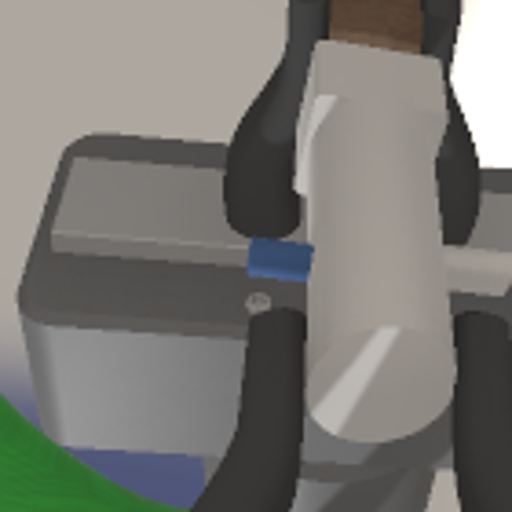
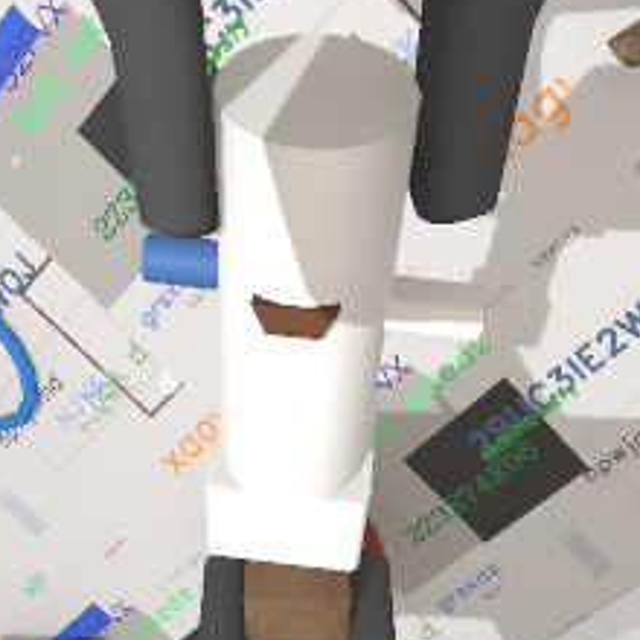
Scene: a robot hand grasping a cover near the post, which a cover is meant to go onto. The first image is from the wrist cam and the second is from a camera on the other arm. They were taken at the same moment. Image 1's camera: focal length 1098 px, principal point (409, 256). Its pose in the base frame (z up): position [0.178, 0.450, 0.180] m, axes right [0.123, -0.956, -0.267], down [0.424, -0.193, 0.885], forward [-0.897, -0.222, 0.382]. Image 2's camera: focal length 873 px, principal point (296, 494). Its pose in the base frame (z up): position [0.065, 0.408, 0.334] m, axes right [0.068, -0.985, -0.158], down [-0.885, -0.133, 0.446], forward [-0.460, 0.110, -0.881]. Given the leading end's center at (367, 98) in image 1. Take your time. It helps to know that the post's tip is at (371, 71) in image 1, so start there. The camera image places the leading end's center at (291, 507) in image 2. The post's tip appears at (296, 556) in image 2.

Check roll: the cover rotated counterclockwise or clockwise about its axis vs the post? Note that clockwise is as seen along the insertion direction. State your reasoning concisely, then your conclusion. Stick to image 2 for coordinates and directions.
Across its leading end, its midline runs from (220, 499) to (362, 515)
Matched to the post, that would run from (219, 505) to (362, 509)
So it's rolled about 7° clockwise
=> clockwise
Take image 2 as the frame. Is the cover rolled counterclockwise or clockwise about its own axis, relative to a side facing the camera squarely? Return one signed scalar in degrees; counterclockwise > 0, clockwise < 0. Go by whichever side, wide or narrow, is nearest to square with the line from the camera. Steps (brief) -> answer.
Across its leading end, its midline runs from (220, 499) to (362, 515)
Square to the camera, that would run from (219, 502) to (363, 512)
So it's rolled about 4° clockwise
=> -4
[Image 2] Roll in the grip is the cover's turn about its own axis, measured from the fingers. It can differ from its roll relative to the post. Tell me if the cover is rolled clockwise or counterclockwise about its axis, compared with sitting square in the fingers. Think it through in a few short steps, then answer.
Across its leading end, its midline runs from (220, 499) to (362, 515)
Square in the fingers, that would run from (219, 510) to (362, 504)
So it's rolled about 12° clockwise
=> clockwise
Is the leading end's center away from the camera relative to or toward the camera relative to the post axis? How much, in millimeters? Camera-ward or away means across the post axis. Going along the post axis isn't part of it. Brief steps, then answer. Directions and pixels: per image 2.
Image 2: leading end at (291, 507), post at (296, 556)
Image 1: leading end at (367, 98), post at (371, 71)
Let g be the gap along the axis, d the offset away from image 2's camera, and s the offset to the right in image 2
s ≈ -0.8 mm
In image 2 it looks 6.9 mm out along the axis: 0.58 g + 0.81 d = 6.9
In image 1 it looks 4.3 mm out along the axis: 0.62 g - 0.79 d + 0.06 s = 4.3
Solving: g = 9.3 mm, d = 1.8 mm
=> away, 1.8 mm
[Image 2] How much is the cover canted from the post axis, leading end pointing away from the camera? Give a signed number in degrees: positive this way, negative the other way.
-2
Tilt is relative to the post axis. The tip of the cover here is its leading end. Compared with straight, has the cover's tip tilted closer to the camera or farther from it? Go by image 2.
Closer to the camera.
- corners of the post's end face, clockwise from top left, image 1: (330, 30), (422, 39), (410, 110), (323, 101)
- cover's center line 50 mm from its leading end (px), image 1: (378, 336)
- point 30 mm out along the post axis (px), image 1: (368, 196)
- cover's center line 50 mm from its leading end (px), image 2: (312, 173)
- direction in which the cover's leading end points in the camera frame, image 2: [-0.05, 0.66, 0.75]
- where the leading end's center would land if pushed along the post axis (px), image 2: (291, 546)
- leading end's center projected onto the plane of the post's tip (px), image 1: (368, 62)
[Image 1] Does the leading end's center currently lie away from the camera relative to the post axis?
no
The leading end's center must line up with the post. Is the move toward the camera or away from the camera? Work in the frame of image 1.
away
